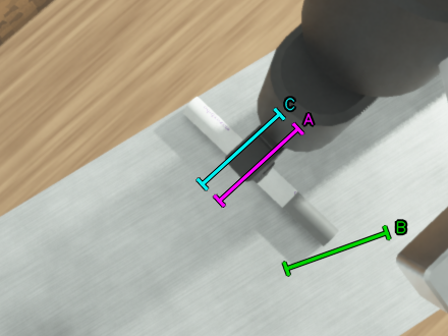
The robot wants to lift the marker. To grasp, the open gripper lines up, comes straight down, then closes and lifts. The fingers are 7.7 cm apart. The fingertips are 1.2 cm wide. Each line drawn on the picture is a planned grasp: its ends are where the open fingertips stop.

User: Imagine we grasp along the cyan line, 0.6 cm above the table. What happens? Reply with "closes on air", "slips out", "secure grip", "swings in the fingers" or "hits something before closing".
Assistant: secure grip
